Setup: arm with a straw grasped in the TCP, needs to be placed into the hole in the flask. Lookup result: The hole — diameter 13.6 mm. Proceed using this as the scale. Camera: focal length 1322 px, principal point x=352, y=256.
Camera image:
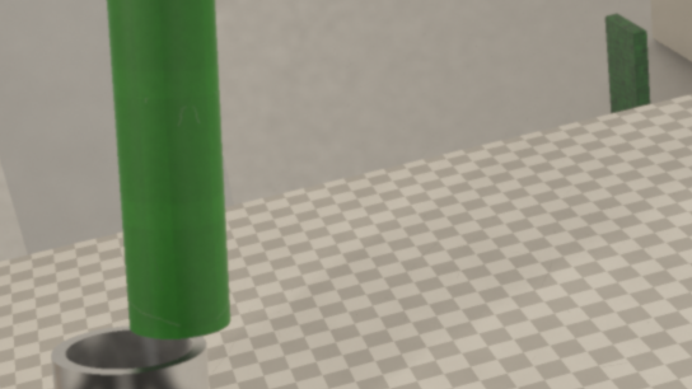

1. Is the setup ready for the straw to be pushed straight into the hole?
No. Move the straw 6 mm to the left. Then push it straight in.
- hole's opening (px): x=129, y=348
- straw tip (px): x=180, y=323
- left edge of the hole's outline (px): x=65, y=352
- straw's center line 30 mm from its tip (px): x=163, y=44
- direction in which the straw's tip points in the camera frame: [0.02, 0.96, 0.26]
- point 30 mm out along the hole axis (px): x=110, y=69
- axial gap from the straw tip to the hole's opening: 2 mm
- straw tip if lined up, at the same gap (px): x=128, y=327
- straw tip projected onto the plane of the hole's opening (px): x=181, y=343
